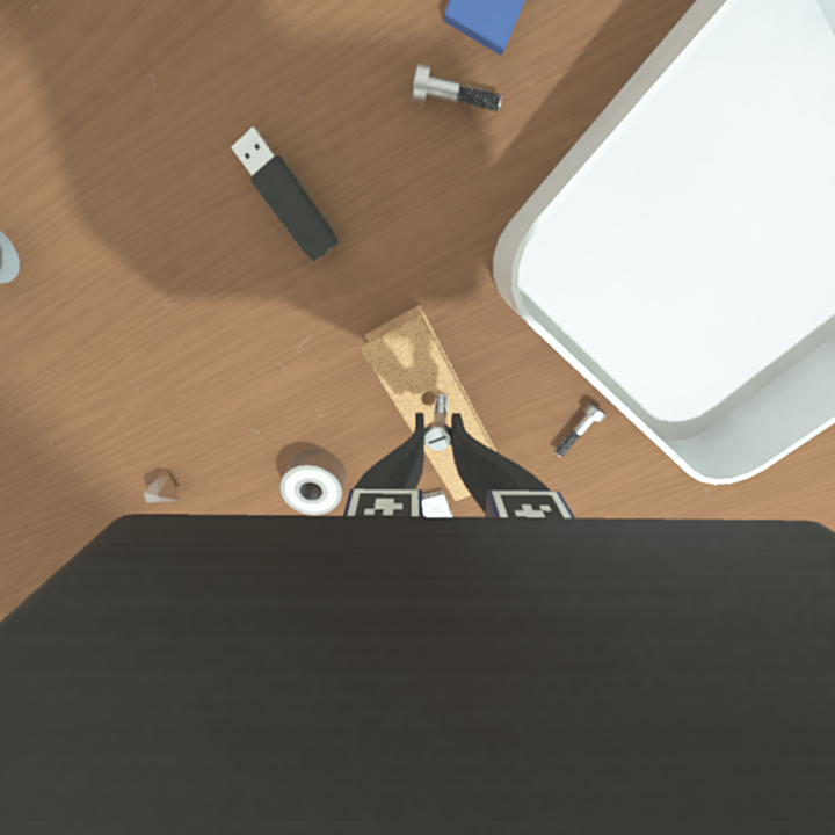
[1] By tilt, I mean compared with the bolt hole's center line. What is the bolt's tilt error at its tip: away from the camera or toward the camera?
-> The tip is off by 5° toward the camera.
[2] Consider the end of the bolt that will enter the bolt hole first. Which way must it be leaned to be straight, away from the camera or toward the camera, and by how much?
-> Away from the camera, 5°
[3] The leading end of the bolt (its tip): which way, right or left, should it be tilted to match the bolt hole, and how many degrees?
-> Left, 7°
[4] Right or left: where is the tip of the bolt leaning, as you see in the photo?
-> right
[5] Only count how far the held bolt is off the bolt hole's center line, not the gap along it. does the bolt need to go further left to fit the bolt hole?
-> yes
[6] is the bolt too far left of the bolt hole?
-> no
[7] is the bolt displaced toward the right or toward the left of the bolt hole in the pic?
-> toward the right
